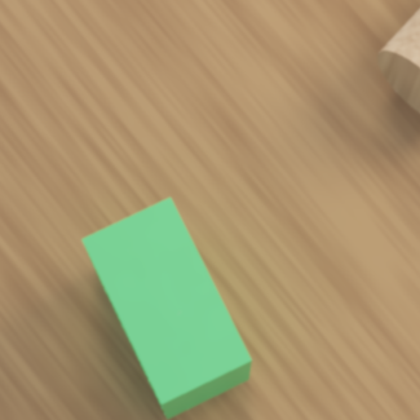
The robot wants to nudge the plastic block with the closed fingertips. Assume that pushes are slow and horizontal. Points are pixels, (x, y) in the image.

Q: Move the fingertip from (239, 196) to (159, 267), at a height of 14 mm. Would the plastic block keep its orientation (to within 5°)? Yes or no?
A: No
